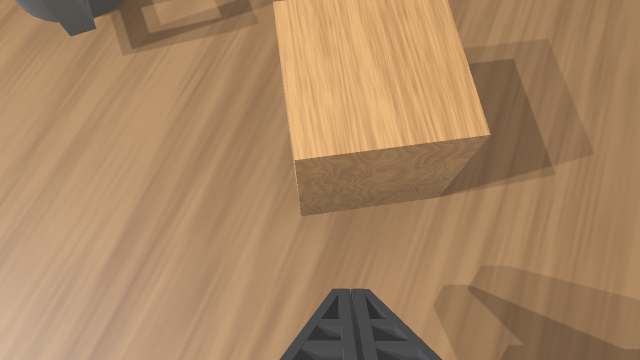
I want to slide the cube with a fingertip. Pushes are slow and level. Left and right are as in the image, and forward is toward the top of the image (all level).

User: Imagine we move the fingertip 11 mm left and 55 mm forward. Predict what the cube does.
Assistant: It slides, and turns clockwise by about 15° (seen from above).

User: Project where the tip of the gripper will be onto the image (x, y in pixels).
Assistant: (313, 133)

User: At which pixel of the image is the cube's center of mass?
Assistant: (365, 110)

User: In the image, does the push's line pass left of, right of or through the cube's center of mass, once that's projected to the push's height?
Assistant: Left of it

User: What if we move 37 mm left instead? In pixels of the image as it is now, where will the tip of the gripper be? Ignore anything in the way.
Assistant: (221, 302)

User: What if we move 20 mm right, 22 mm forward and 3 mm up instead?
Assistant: (414, 225)

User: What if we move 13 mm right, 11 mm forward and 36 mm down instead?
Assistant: (376, 281)

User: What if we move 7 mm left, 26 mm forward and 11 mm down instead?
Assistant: (325, 224)

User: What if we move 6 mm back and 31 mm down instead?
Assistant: (343, 327)

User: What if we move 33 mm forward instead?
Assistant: (347, 195)
